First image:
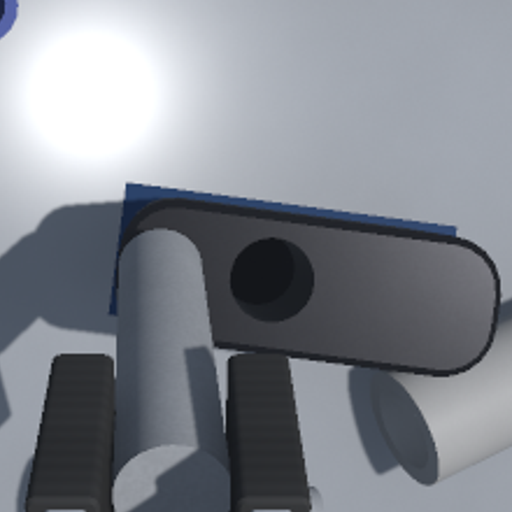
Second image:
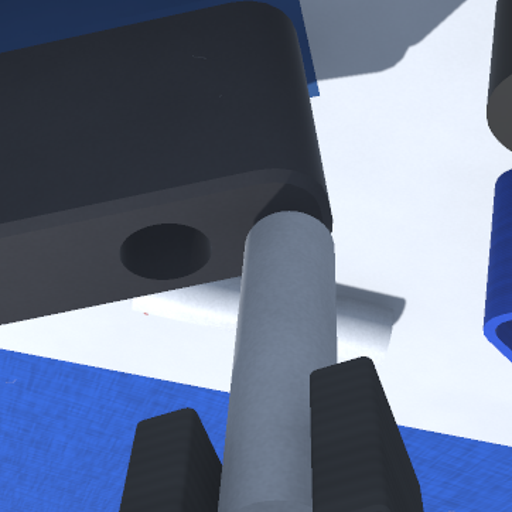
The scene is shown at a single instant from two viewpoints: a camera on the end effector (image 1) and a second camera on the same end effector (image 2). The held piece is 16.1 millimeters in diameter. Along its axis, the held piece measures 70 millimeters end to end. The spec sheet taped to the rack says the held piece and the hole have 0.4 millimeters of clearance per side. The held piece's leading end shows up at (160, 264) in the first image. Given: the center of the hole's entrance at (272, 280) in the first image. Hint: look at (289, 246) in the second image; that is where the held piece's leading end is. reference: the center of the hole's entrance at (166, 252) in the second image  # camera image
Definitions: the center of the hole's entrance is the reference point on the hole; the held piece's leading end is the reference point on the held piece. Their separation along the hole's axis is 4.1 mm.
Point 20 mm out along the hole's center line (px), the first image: (283, 290)
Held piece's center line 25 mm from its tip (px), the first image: (163, 327)
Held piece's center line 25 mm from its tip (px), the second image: (286, 330)
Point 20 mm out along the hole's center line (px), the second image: (172, 344)
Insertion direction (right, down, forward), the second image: [-0.12, -0.78, 0.61]
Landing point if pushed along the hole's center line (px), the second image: (287, 228)
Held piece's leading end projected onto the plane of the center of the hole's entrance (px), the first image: (160, 263)
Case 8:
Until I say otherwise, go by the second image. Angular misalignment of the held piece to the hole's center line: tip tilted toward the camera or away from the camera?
Away
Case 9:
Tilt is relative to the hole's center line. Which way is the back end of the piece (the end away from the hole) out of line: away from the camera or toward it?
Toward it
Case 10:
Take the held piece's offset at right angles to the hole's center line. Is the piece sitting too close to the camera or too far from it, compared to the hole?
Too close
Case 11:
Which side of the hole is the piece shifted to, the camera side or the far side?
The camera side, 3.0 mm.
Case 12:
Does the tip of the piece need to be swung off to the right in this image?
No.
